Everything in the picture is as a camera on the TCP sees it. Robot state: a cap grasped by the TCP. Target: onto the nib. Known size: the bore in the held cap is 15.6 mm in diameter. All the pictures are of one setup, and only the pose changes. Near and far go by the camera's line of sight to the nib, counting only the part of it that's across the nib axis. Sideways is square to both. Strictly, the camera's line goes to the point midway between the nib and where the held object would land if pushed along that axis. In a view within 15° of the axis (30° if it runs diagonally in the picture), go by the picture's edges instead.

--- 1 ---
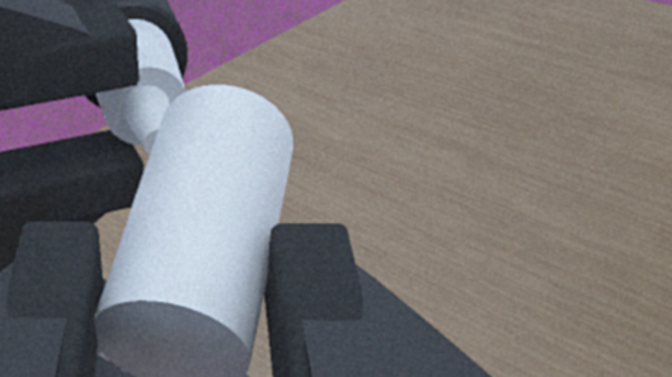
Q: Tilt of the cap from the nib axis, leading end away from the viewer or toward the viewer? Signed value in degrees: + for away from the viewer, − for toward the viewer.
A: -4

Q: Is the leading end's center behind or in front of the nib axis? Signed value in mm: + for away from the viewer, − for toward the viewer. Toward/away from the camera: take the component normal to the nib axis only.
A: -2.0
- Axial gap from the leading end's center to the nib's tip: 8.6 mm

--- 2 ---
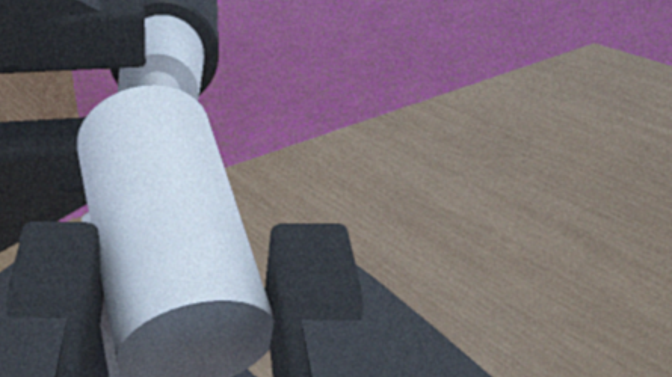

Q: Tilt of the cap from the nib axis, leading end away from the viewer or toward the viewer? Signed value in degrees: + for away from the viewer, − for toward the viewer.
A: -15

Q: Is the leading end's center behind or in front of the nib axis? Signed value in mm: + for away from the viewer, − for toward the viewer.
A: -4.4
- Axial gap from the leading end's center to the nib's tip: 14.6 mm

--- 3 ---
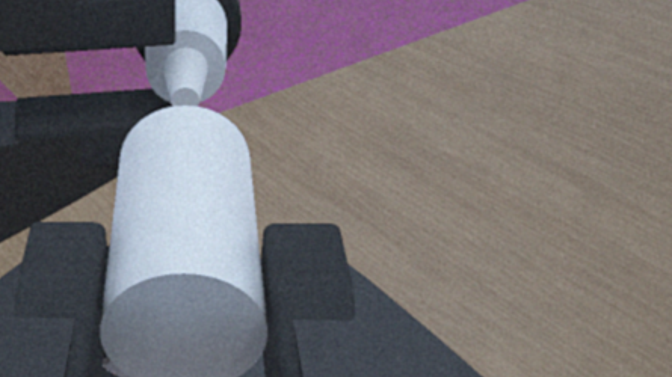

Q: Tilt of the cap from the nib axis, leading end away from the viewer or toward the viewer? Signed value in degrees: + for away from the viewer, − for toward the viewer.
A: 0

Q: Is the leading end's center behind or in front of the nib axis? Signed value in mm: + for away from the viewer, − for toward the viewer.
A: 0.0
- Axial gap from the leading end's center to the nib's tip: 18.0 mm

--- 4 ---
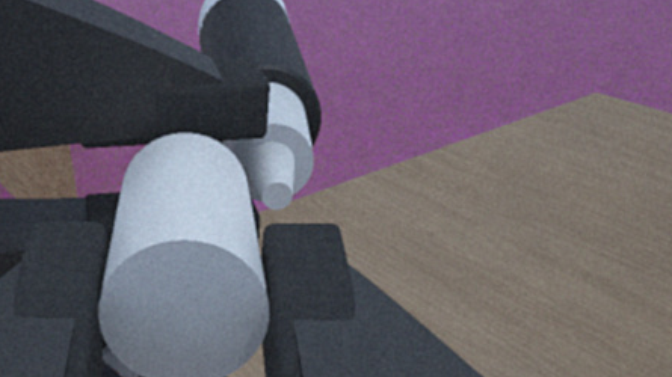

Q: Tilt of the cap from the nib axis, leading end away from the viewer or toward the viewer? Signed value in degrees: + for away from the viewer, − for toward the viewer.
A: +5

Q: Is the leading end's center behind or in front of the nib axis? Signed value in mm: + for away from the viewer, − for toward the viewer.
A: -2.5
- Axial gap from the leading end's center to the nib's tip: 0.9 mm

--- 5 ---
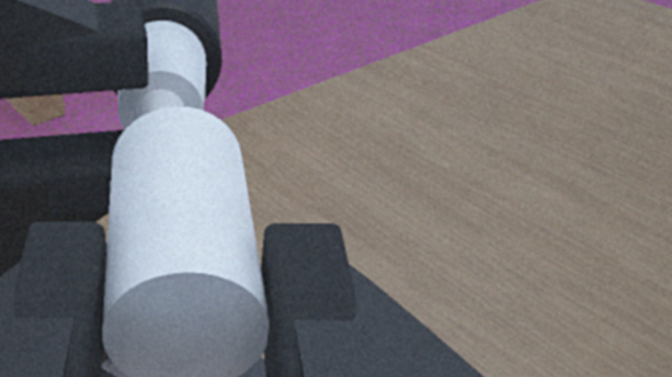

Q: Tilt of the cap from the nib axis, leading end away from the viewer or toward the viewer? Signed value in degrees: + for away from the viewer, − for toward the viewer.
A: 0

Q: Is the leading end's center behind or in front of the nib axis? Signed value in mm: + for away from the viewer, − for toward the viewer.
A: -0.1
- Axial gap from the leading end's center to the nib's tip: 4.2 mm

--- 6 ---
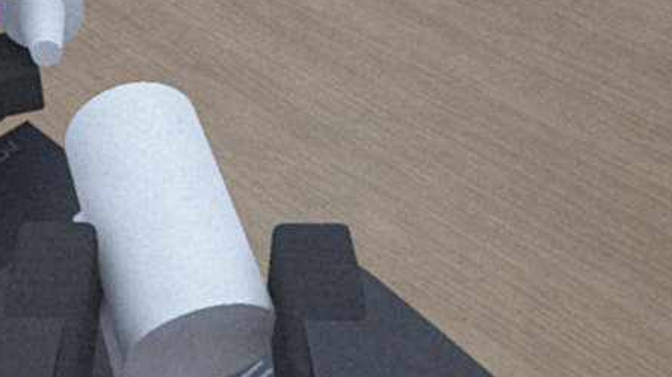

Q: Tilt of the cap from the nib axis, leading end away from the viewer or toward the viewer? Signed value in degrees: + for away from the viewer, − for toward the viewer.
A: -5
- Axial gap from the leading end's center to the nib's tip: 20.6 mm

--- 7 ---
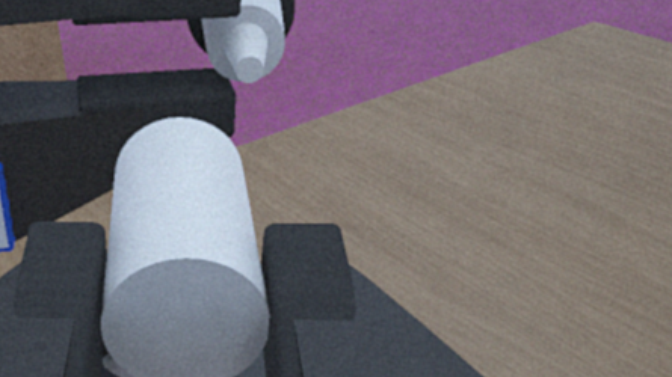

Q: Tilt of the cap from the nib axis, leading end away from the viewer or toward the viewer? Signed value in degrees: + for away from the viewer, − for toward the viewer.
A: +2

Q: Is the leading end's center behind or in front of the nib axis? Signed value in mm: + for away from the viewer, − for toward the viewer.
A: +5.1
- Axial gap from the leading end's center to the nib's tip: 23.8 mm

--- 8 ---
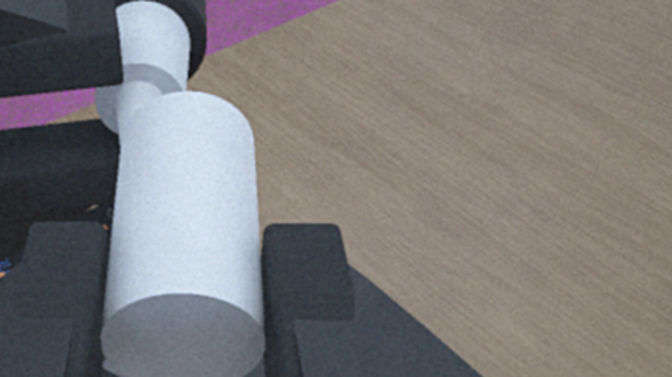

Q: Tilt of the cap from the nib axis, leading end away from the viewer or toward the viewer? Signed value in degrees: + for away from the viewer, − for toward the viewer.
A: -2

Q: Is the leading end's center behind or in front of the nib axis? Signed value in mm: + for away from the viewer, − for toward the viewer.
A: -1.2
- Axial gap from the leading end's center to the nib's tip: 0.4 mm
